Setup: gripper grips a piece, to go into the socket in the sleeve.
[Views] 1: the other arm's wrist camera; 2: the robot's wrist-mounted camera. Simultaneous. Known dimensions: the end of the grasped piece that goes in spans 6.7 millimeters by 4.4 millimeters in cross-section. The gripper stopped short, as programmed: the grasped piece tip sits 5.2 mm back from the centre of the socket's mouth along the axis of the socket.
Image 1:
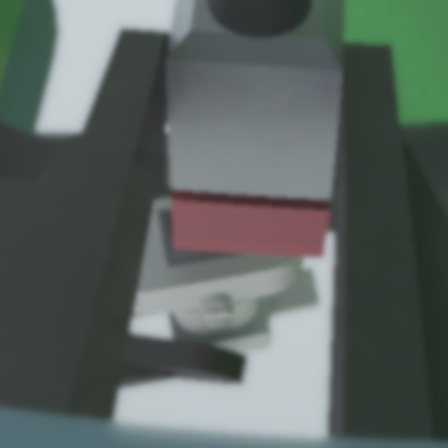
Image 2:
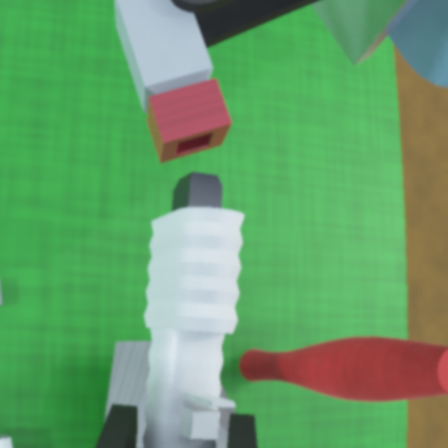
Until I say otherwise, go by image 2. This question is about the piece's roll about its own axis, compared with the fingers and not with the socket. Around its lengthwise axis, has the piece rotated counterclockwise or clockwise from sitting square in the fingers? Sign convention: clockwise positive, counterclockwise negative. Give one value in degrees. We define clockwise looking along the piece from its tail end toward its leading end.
22

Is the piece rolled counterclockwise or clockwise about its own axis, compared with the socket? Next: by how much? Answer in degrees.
15° clockwise

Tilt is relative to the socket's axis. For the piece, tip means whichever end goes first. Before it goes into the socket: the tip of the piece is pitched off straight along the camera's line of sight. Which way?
Away from the lens

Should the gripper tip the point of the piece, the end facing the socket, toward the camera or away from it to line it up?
Toward the camera

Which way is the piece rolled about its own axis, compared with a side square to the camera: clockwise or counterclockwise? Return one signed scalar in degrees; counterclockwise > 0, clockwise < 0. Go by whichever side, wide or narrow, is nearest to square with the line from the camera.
-20

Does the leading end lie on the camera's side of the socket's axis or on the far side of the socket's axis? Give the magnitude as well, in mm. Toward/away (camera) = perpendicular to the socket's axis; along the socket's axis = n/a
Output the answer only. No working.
5 mm to the camera's side

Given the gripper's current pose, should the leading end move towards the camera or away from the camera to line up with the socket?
away
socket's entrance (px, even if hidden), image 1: [253, 206]
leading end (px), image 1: [199, 223]
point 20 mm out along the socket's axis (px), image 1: [249, 330]
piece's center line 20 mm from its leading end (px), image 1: [208, 268]
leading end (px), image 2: [198, 176]
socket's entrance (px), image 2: [194, 144]
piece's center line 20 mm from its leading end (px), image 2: [187, 333]
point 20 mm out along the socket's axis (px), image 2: [240, 284]
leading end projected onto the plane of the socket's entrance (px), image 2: [185, 139]
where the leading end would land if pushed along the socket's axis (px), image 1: [198, 186]

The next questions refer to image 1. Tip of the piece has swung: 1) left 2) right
1

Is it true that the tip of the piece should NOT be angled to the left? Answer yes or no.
yes
